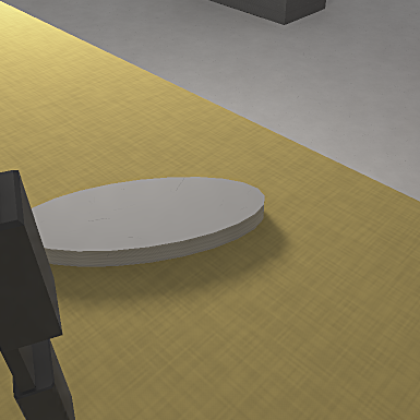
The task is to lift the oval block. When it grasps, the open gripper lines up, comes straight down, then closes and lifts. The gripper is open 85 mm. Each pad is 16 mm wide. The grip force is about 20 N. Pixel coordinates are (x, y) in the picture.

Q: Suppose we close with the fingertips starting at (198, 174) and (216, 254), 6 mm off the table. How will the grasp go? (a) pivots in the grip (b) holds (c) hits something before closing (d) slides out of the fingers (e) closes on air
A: b
